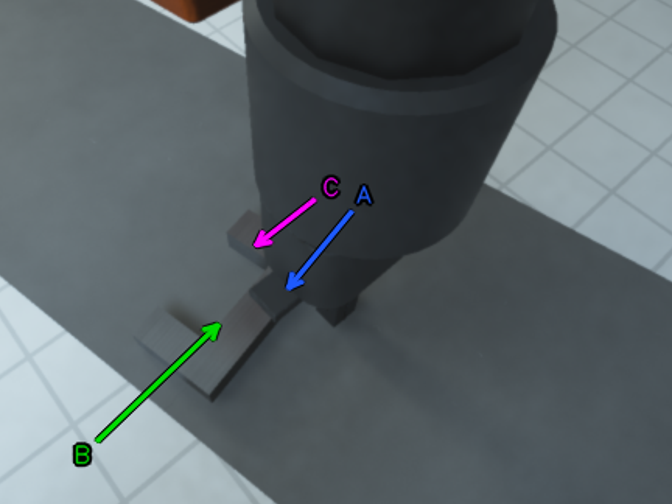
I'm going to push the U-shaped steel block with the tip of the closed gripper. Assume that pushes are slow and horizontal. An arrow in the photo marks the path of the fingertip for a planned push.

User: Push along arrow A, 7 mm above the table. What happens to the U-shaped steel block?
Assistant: It slides, and turns clockwise by about 10° (seen from above).
